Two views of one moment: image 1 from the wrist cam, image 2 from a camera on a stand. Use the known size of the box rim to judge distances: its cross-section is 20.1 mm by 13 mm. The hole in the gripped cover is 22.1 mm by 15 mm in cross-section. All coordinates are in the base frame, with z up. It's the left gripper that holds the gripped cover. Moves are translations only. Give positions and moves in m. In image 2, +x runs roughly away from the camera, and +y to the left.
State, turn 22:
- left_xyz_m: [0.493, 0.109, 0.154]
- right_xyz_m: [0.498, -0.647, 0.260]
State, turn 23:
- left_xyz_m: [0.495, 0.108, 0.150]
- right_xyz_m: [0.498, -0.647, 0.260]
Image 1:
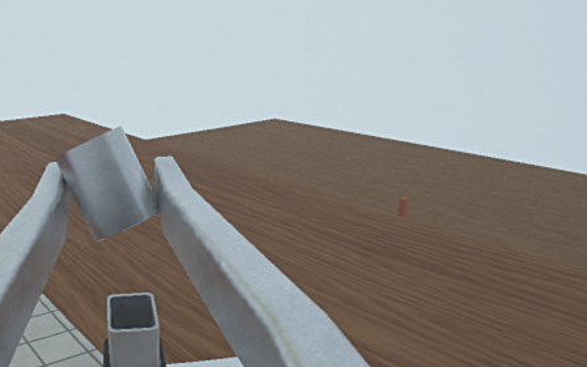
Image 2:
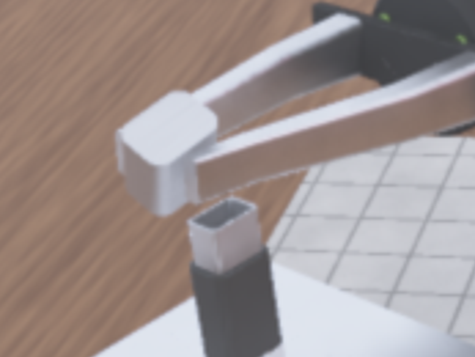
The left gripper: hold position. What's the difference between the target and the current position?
[0.000, 0.000, 0.000]
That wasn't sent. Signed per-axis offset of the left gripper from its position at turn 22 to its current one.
[0.002, -0.001, -0.004]
